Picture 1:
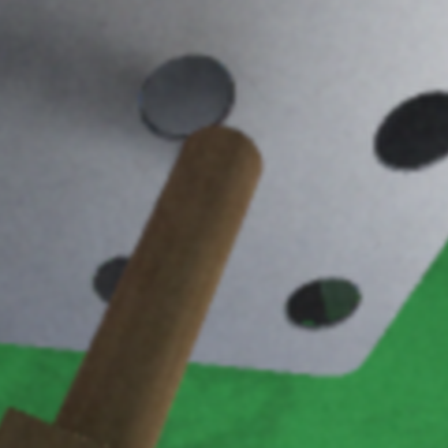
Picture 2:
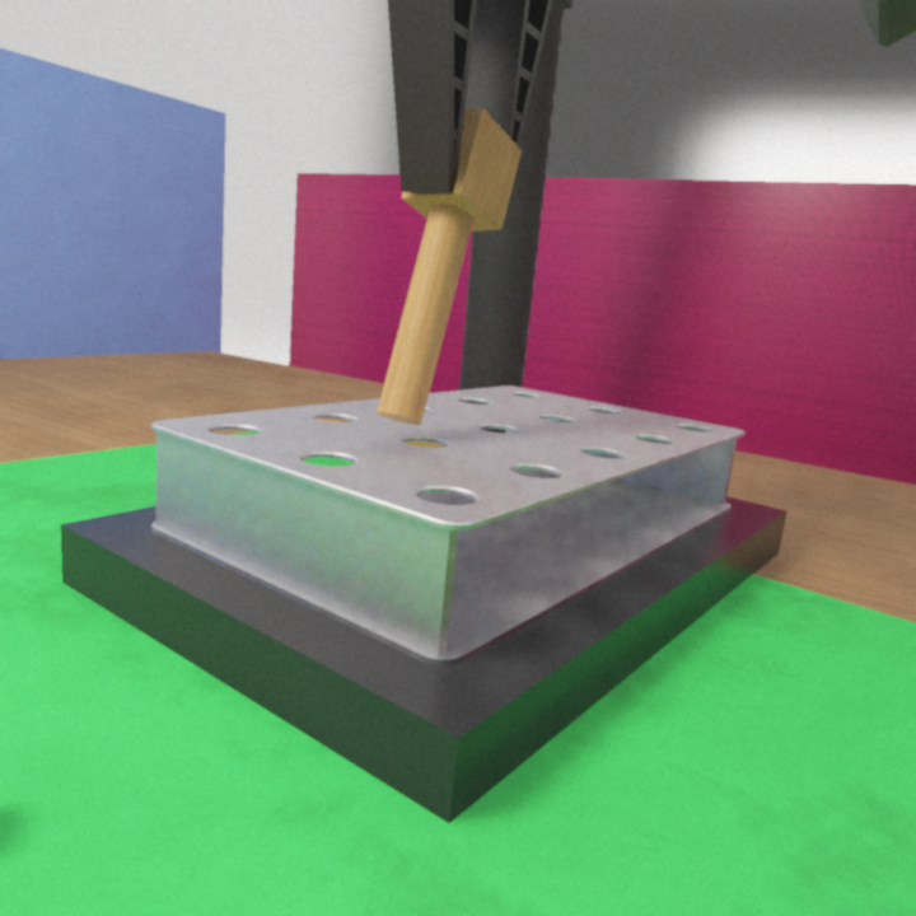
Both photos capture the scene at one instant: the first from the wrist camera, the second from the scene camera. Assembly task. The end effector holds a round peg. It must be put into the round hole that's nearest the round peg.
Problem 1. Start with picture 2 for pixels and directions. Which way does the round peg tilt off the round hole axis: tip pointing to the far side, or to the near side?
near side
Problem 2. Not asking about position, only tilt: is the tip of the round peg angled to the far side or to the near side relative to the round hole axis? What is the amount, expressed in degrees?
near side, 19°
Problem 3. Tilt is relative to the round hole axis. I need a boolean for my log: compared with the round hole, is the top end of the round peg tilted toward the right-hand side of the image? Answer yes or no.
yes
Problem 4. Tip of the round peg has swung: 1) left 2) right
1
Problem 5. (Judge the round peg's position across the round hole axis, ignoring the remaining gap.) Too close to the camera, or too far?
Too close.
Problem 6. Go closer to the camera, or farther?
Farther.
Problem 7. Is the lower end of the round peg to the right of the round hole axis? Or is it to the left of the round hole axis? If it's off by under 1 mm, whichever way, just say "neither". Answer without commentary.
left
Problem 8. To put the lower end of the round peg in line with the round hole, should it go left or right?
right
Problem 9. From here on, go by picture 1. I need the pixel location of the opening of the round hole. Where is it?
[186, 100]
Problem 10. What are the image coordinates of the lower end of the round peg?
[220, 163]
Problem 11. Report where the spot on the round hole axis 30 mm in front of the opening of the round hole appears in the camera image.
[203, 228]
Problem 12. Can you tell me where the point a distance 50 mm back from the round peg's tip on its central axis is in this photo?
[123, 390]
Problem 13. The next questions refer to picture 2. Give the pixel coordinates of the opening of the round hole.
[425, 441]
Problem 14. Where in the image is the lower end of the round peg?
[399, 418]
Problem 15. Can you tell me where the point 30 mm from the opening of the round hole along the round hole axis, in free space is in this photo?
[433, 344]
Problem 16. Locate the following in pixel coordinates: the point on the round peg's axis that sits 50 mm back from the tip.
[438, 264]
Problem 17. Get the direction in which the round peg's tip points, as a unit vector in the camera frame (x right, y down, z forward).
[-0.24, 0.96, -0.11]
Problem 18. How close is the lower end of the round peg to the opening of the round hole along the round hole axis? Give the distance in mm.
6.9 mm
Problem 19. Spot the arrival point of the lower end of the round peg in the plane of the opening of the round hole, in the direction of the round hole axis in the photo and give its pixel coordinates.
[397, 440]
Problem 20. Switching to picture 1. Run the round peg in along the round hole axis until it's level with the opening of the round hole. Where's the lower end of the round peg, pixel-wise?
[216, 136]
